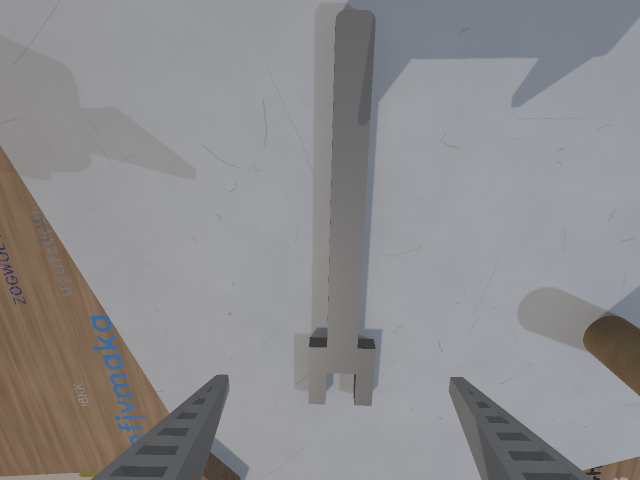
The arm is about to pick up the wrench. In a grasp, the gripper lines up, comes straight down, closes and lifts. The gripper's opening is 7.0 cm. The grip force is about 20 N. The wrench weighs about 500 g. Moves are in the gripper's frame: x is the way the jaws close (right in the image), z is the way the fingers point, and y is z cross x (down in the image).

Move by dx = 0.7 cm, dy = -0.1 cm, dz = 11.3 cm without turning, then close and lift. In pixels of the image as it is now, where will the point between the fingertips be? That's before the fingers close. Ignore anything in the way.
(345, 256)

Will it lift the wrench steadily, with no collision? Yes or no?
Yes
